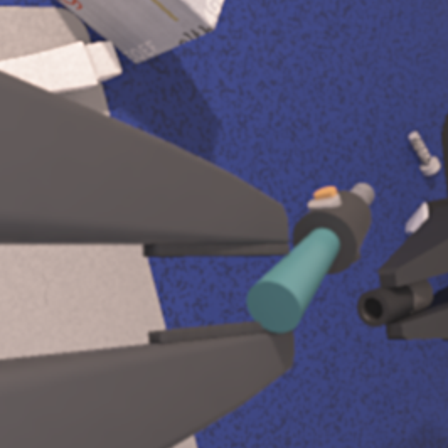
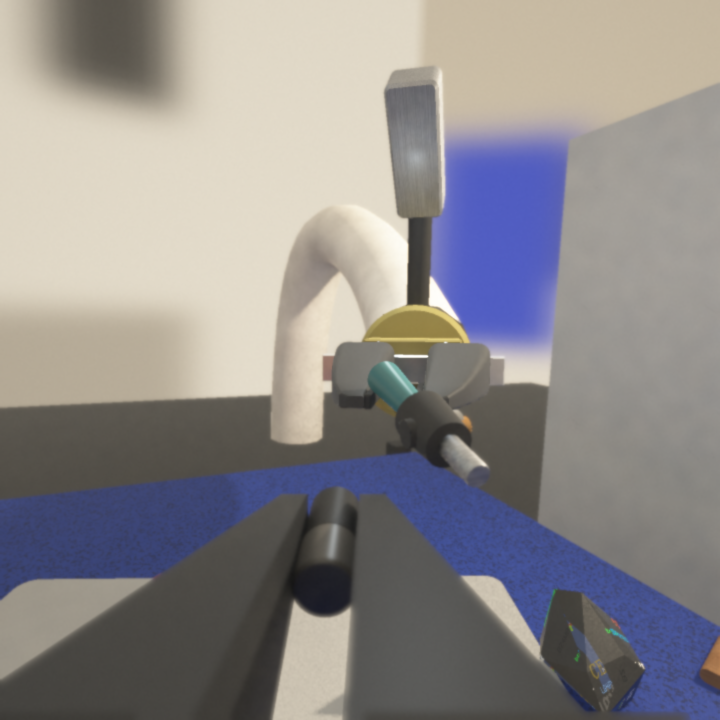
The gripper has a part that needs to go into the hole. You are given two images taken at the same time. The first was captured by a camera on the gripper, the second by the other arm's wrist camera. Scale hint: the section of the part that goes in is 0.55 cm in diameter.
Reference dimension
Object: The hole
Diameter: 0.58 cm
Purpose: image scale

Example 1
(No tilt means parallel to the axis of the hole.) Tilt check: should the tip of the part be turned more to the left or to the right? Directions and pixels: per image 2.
left

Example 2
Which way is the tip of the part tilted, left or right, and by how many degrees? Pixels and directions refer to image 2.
Right, 16 degrees

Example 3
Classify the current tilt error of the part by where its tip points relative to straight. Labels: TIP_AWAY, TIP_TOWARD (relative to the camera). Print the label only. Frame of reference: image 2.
TIP_AWAY

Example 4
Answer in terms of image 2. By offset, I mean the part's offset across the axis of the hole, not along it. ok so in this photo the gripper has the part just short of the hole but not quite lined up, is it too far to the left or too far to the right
too far to the right

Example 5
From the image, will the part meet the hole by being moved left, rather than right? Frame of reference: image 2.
Yes
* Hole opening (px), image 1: [372, 309]
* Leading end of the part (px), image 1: [363, 194]
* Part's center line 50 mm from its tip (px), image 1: [282, 296]
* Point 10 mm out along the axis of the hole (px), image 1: [350, 317]
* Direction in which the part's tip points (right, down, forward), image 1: [0.36, -0.52, 0.77]
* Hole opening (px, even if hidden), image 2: [335, 509]
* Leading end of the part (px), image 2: [478, 476]
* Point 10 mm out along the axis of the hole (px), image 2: [339, 487]
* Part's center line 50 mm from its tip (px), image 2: [389, 383]
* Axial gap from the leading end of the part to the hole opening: 5 mm
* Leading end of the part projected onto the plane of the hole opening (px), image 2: [484, 486]
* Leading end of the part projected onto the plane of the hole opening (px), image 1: [373, 192]
